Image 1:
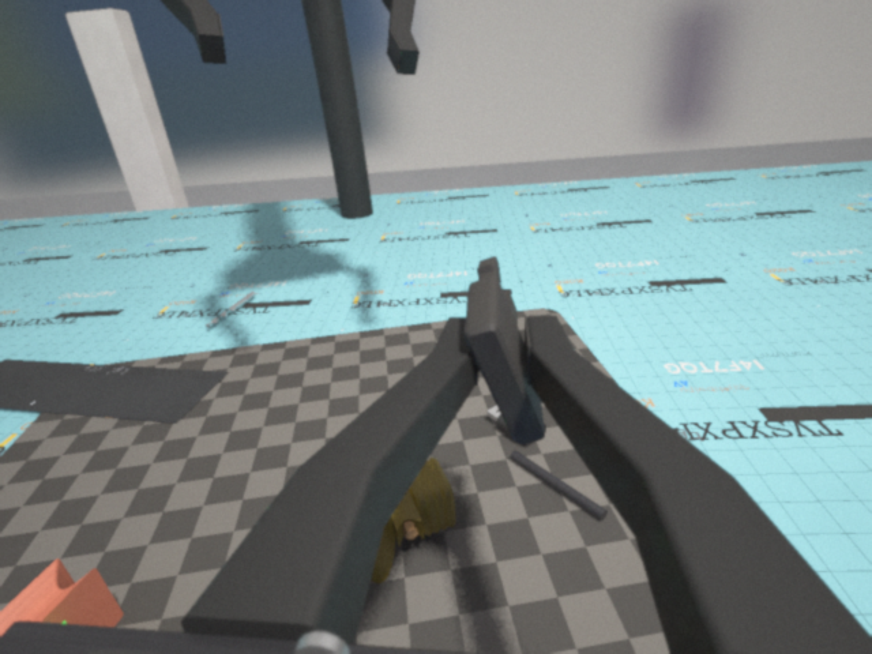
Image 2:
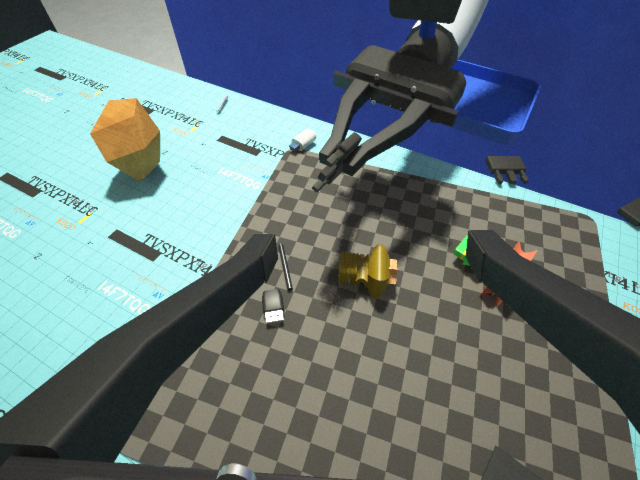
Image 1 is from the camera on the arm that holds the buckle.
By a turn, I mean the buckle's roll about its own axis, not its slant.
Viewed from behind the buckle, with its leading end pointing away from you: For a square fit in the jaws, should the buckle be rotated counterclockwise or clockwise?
Clockwise
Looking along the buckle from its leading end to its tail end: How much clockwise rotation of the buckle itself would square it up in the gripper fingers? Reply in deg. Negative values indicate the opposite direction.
-18
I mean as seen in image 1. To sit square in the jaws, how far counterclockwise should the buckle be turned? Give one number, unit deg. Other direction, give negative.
-18
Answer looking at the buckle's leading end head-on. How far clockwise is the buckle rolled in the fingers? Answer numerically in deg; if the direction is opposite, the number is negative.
18
